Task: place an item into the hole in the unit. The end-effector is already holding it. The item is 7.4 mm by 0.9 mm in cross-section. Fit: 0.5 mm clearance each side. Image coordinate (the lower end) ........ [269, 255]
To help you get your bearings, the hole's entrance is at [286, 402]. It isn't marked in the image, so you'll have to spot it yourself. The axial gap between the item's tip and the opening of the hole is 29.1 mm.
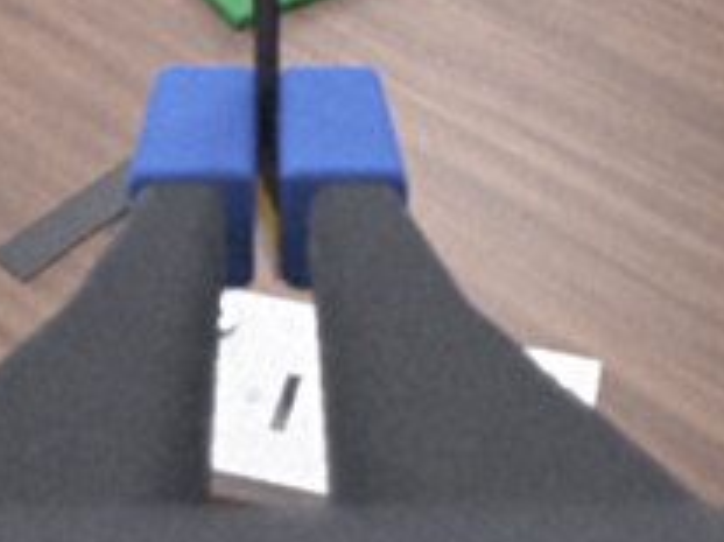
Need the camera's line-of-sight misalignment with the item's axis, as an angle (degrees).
42 deg
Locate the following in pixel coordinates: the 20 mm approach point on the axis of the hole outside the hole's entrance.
[281, 288]
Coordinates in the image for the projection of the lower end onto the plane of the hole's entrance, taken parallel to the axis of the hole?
[277, 426]
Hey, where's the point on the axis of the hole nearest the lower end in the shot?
[279, 231]
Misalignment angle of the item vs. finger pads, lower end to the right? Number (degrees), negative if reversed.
1
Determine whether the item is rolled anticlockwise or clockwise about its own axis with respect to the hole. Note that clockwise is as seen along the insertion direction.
Anticlockwise
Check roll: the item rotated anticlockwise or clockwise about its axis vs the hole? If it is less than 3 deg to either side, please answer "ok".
Anticlockwise
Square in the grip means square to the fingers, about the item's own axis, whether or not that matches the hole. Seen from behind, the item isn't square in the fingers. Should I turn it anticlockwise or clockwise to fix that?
clockwise
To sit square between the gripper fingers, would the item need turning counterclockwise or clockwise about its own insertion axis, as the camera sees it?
Clockwise
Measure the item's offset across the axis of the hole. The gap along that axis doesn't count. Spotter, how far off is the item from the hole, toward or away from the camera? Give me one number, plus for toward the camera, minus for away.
+3.4 mm
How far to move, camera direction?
3.4 mm away from the camera.
